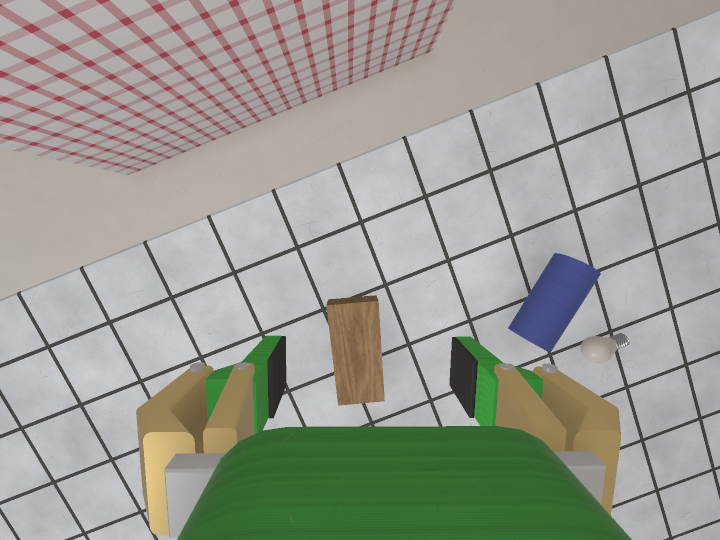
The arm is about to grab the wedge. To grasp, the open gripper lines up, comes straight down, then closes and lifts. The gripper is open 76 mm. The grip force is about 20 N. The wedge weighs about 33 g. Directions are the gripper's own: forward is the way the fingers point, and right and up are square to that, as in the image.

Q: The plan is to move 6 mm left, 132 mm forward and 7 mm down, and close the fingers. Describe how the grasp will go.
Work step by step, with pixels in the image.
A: Open fingertips: (307, 305) and (397, 306)
Their height above the table: 16 mm
Way in: clear.
The fingers overlap it by 7 mm from their tips.
Width at the pads: 44 mm
Once gripped, the pads press on it head-on.
Weight: about 33 g
Center of mass: (355, 340), 32 mm horizontally from the middle of where it's gripped
The pads can hold that.
Answer: It's held firmly, and lifts cleanly.

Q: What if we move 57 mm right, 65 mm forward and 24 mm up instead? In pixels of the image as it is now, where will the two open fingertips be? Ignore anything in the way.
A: (392, 284) and (509, 285)

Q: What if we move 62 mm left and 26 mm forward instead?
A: (177, 340) and (321, 341)

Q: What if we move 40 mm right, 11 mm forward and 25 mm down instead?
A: (371, 399) and (519, 399)

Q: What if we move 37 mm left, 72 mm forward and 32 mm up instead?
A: (249, 269) and (365, 270)
